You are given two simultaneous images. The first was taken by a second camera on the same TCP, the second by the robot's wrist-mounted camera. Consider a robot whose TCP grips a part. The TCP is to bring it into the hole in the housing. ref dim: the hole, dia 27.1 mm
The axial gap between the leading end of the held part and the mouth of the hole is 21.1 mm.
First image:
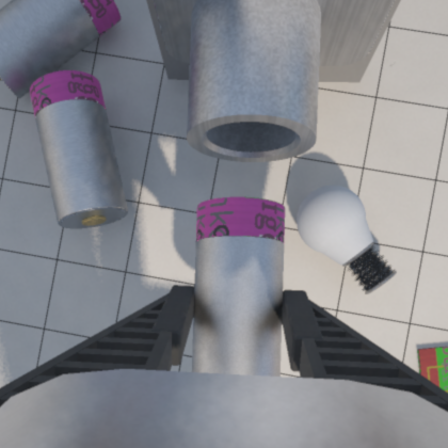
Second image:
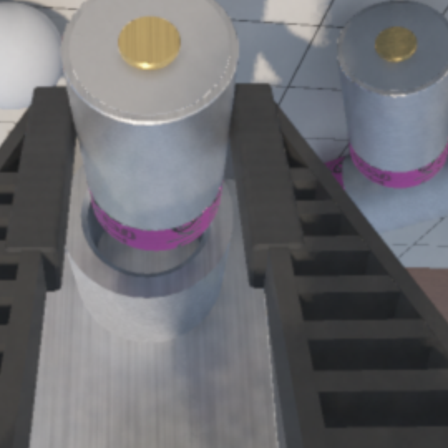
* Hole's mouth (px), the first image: [250, 141]
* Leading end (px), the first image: [241, 207]
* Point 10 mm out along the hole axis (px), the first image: [249, 174]
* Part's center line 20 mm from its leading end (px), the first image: [238, 275]
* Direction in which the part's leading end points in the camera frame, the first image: [0.03, -1.00, 0.02]
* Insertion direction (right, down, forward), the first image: [0.04, -1.00, 0.02]
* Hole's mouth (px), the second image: [146, 213]
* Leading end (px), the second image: [155, 189]
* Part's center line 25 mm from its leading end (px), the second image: [153, 128]
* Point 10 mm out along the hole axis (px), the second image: [145, 195]
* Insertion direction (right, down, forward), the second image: [0.02, 0.50, 0.86]
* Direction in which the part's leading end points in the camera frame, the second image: [0.03, 0.50, 0.86]
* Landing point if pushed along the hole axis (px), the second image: [156, 229]
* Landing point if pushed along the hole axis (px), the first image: [243, 136]

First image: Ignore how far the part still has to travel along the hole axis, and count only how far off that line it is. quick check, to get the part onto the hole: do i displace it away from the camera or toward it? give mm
away from the camera, 3.9 mm

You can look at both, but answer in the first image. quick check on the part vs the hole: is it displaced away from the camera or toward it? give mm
toward the camera, 3.9 mm

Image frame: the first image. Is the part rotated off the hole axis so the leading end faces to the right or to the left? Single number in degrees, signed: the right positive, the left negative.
0

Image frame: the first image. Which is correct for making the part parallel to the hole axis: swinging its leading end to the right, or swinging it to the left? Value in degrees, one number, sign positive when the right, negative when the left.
0

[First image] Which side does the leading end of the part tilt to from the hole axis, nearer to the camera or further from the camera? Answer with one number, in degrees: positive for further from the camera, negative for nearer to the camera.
0
